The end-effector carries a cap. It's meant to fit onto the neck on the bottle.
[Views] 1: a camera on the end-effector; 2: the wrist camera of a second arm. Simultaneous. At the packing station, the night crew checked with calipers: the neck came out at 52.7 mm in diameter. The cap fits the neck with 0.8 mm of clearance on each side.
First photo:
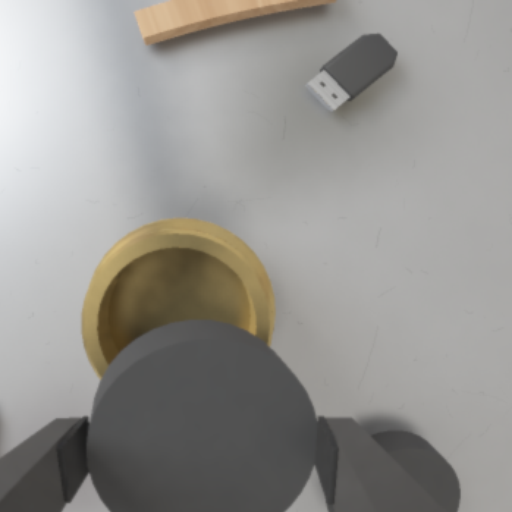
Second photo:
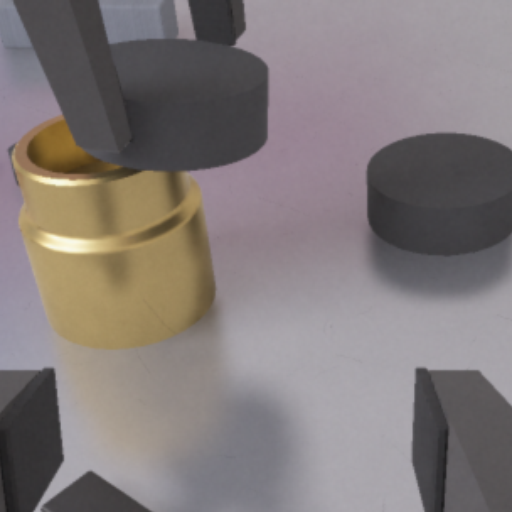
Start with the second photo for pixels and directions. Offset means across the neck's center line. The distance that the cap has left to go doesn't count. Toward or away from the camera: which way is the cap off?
Toward the camera
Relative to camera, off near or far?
Near
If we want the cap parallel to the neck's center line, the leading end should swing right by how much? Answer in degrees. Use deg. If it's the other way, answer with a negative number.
7
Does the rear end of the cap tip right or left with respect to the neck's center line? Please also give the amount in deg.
Right, 7°
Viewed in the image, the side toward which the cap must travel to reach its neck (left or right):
Left
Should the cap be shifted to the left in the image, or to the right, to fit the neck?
It should be shifted to the left.
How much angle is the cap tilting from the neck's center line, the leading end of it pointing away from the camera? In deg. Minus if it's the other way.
-3
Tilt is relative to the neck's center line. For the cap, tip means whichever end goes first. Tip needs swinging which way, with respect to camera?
Away from the camera.
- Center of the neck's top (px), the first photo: (176, 327)
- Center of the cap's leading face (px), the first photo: (196, 421)
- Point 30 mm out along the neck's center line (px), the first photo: (169, 353)
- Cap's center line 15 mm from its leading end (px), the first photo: (203, 446)
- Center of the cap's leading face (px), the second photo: (172, 133)
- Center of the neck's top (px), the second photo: (96, 140)
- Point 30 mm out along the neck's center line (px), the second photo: (74, 43)
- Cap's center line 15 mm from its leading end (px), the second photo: (170, 83)
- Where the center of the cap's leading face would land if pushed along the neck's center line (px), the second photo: (174, 145)
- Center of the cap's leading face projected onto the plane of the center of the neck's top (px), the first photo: (196, 416)
